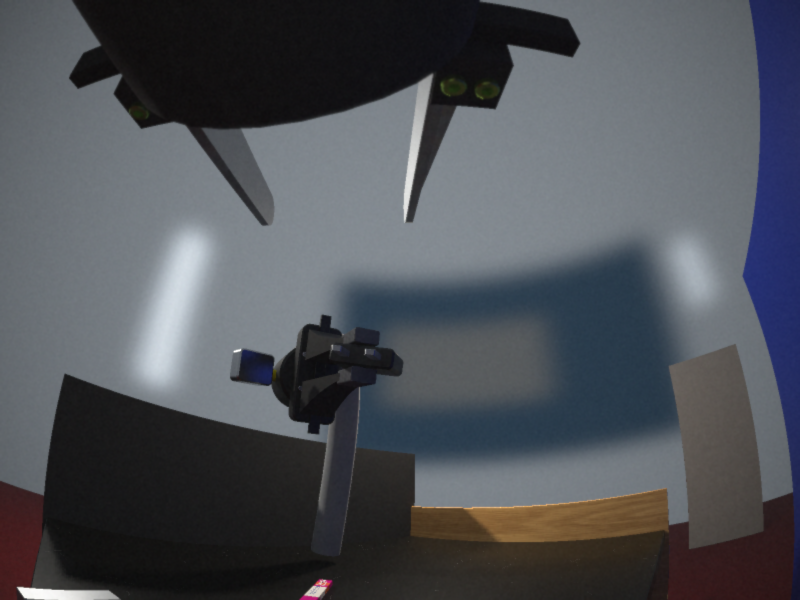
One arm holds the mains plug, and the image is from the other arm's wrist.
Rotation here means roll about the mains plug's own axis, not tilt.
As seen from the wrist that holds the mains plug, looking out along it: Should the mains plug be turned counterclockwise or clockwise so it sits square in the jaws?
Clockwise
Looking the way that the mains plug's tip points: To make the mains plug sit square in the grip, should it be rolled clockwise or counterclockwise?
Clockwise
